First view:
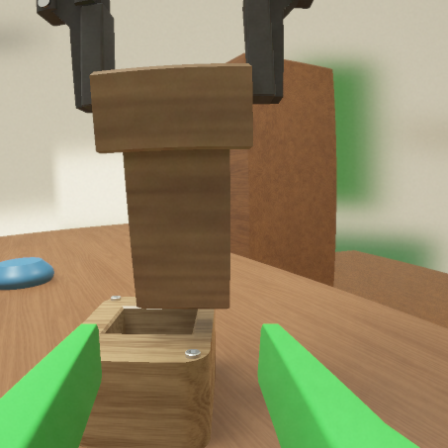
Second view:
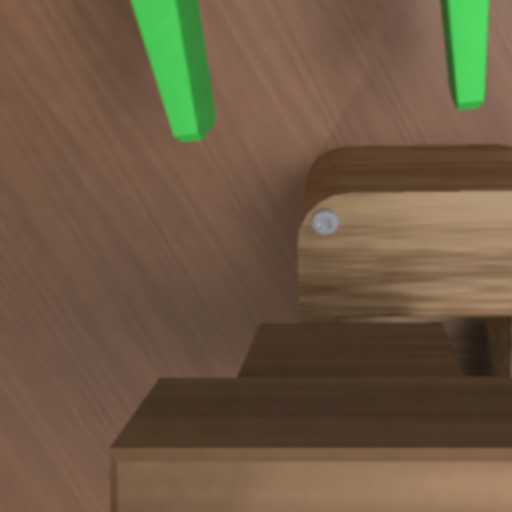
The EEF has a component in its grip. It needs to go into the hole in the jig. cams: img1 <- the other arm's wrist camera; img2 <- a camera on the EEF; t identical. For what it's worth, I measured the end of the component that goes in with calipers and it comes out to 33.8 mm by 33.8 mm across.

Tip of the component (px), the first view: (186, 289)
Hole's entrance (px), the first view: (154, 318)
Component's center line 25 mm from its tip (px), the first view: (184, 229)
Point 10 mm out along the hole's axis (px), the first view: (152, 296)
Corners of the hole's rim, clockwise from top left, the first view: (123, 306), (197, 306), (191, 333), (102, 332)
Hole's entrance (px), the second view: (425, 398)
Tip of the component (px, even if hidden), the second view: (352, 410)
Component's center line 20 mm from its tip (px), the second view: (351, 450)
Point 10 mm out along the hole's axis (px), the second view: (429, 424)
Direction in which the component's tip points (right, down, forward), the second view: [0.04, -0.03, 1.00]
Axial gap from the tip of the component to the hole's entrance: 14.2 mm
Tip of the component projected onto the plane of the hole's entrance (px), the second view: (351, 373)
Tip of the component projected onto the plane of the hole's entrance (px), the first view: (187, 323)
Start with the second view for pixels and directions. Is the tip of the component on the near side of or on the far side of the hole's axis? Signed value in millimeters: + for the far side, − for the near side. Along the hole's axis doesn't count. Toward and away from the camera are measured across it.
-6.9
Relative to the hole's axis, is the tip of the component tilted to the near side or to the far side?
Far side
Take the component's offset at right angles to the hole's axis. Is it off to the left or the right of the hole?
left
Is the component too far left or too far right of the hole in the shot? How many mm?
Left, 14.4 mm
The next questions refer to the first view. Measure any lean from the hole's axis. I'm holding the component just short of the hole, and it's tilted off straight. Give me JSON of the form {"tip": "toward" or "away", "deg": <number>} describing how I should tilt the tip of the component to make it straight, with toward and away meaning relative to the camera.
{"tip": "toward", "deg": 12}
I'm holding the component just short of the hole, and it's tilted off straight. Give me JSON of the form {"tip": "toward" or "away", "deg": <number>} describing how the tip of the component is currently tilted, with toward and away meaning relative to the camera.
{"tip": "away", "deg": 12}
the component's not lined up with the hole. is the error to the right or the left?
to the right
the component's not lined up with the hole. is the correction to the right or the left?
to the left
